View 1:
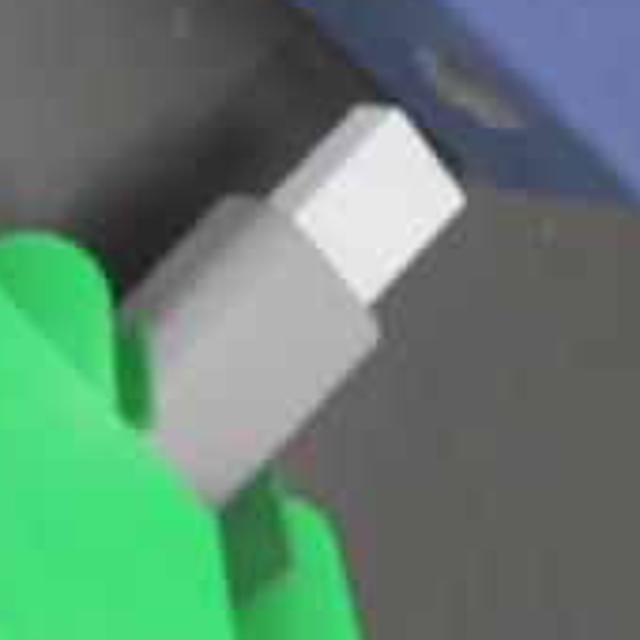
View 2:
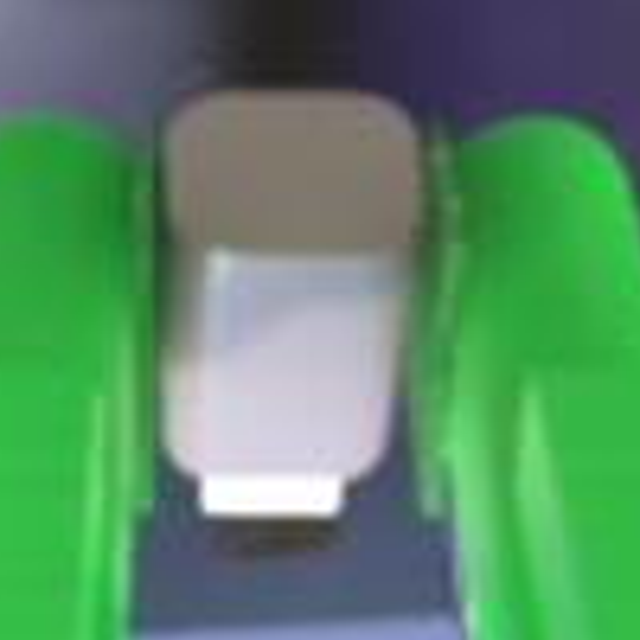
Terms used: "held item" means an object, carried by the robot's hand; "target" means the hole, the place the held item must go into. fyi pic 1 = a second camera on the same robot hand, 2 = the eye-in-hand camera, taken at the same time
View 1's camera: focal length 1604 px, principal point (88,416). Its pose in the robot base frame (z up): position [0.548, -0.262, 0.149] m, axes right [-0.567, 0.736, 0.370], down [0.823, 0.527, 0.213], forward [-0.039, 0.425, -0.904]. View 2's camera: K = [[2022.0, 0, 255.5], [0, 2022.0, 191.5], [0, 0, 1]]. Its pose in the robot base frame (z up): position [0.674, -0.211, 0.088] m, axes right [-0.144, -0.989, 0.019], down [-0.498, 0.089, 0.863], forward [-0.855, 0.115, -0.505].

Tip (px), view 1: (412,151)
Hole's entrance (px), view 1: (468,89)
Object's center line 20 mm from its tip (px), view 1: (269,302)
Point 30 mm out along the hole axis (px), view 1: (289,351)
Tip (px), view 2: (268,477)
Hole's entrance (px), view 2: (275,521)
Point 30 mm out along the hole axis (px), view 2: (224,388)
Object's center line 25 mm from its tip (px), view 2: (278,355)
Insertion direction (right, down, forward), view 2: [0.14, 0.50, 0.86]
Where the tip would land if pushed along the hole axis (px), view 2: (280,507)
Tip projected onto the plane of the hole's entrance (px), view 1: (457,85)

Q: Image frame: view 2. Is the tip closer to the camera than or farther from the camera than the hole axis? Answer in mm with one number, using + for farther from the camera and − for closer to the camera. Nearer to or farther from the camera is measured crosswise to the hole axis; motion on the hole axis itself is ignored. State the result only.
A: 1.1

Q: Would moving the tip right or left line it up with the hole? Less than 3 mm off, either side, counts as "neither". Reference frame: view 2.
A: neither

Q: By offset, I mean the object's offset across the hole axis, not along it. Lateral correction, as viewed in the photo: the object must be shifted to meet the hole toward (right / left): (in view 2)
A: Left

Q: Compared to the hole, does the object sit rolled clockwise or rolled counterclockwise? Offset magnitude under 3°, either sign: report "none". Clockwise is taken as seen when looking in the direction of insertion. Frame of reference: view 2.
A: none

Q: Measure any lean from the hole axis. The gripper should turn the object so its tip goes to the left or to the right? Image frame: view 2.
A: So the tip goes to the right.

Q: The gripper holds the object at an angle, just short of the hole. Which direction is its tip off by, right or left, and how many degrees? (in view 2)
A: Left, 9.4 degrees

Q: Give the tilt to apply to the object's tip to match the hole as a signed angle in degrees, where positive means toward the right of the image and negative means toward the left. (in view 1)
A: -8.6°

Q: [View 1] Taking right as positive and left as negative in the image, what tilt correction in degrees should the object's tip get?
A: -8.6°

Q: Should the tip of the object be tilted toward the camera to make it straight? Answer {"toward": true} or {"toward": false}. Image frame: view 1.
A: {"toward": true}

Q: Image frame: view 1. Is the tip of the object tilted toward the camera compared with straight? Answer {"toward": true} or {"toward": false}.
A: {"toward": false}
